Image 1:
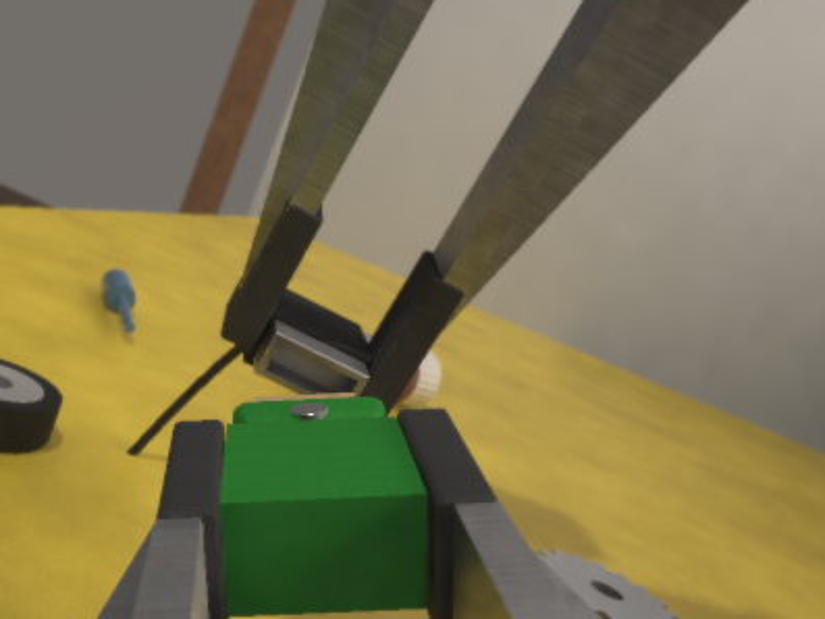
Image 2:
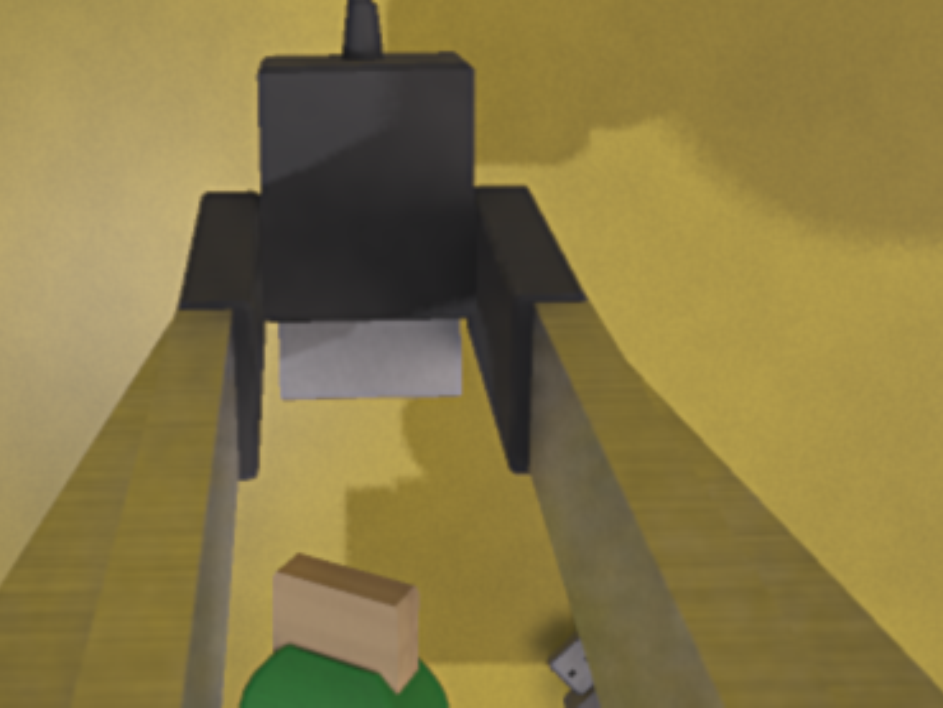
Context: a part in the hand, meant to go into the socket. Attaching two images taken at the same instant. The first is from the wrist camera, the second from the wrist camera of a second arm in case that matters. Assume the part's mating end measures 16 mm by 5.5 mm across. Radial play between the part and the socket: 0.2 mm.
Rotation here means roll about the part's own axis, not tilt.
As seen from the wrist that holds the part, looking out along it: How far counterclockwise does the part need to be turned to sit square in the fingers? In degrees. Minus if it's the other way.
0
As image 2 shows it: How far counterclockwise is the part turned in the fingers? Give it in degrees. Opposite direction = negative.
0
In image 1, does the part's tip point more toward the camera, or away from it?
Away
